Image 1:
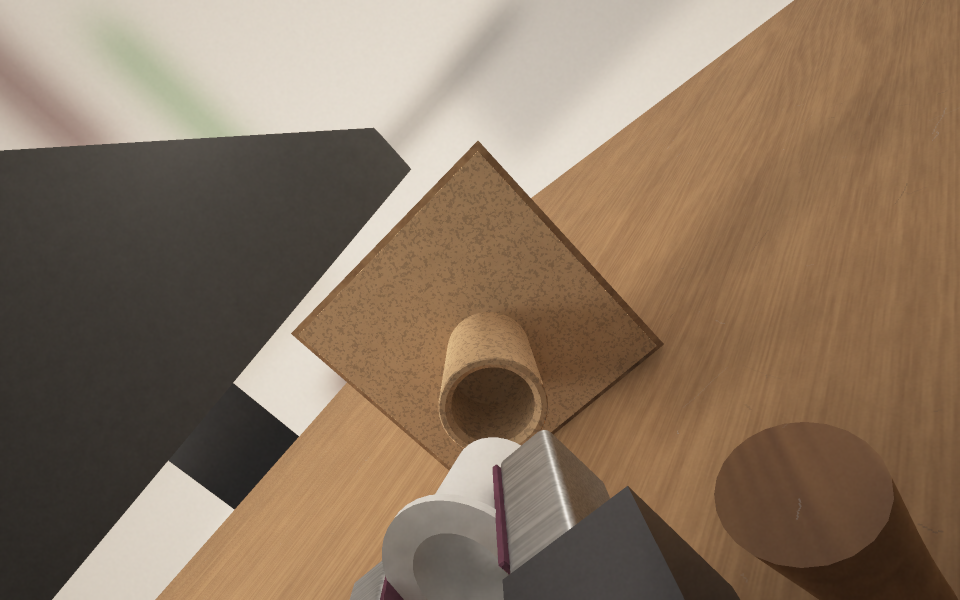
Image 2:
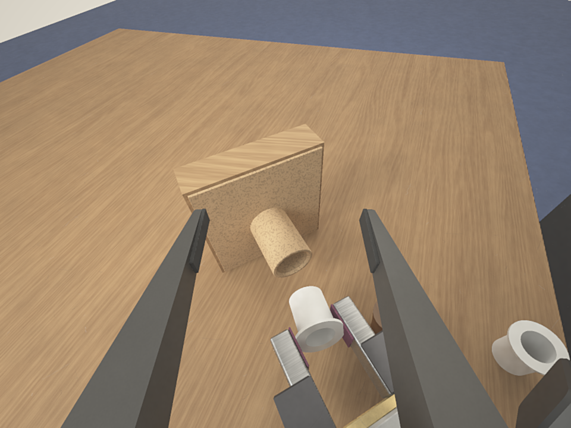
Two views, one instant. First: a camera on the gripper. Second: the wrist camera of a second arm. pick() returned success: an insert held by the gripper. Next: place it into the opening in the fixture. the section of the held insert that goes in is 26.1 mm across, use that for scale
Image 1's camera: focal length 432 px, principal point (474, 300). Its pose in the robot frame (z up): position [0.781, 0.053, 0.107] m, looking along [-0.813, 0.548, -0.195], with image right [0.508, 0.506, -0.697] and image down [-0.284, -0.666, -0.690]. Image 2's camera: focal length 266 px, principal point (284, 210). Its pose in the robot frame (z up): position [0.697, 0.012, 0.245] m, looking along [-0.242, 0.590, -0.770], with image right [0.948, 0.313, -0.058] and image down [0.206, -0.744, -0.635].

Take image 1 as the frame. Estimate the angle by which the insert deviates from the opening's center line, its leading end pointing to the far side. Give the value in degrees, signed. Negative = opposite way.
+4
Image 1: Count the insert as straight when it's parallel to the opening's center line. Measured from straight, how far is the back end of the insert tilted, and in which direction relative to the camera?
4°, toward the camera
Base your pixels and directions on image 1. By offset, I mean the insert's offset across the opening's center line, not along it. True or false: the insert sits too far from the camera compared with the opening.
True
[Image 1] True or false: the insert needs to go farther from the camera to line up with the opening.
False
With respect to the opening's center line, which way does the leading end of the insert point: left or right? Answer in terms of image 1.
Right
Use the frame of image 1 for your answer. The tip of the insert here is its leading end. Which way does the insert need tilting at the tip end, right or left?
Left
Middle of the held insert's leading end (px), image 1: (500, 482)
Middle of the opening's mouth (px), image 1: (493, 408)
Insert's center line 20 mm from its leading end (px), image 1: (478, 535)
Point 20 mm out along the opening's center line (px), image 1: (496, 445)
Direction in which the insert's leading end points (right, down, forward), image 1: [0.31, -0.22, 0.93]
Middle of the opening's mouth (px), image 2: (293, 264)
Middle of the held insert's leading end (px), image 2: (305, 298)
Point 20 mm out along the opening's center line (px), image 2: (305, 285)
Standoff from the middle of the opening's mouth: 27.0 mm
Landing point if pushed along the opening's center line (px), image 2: (289, 269)
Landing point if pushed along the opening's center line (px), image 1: (495, 426)
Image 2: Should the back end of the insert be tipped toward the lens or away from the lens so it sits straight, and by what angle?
Away from the lens, 16°
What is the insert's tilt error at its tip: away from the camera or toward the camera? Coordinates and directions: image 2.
The tip is off by 16° away from the camera.
